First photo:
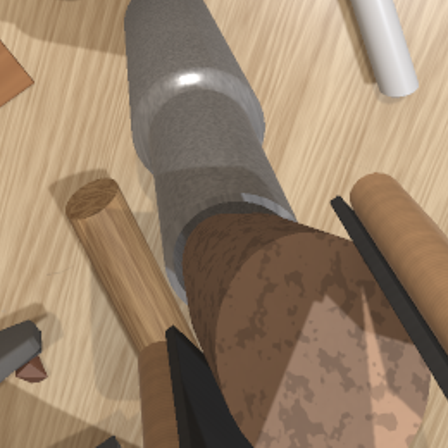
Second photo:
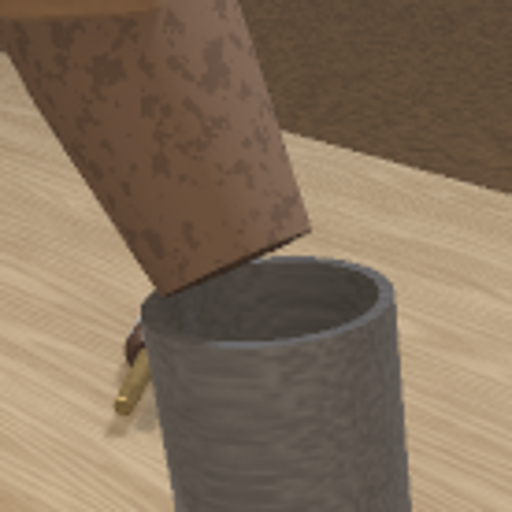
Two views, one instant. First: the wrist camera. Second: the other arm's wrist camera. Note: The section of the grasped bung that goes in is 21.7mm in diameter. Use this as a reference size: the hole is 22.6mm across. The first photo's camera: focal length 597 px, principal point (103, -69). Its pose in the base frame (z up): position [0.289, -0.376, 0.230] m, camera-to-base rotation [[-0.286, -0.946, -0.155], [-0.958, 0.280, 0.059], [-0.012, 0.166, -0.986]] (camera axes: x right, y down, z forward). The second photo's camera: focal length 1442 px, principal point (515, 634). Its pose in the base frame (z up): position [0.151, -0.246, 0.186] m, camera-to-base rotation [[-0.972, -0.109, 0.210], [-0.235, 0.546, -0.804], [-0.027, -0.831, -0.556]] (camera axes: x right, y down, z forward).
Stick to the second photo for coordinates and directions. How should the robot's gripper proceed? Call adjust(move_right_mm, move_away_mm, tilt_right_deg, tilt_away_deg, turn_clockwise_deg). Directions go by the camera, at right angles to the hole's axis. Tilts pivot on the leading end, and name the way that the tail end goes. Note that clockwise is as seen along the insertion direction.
adjust(2.6, 0.3, 18, -21, 0)
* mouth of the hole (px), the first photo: (235, 258)
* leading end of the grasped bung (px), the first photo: (229, 265)
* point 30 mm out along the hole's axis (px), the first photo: (283, 421)
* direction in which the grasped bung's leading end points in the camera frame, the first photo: [-0.04, 0.31, 0.95]
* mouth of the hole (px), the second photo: (268, 299)
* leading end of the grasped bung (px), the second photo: (237, 264)
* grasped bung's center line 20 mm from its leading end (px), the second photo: (143, 67)
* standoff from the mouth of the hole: 4.0 mm
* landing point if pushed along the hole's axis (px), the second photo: (242, 302)
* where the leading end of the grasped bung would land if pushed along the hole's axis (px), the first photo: (225, 249)
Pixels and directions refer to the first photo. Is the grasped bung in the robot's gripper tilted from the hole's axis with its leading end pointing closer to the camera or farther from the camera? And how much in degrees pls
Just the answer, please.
farther, 26°
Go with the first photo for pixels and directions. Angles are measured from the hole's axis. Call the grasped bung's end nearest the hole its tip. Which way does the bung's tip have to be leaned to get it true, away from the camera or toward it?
Toward
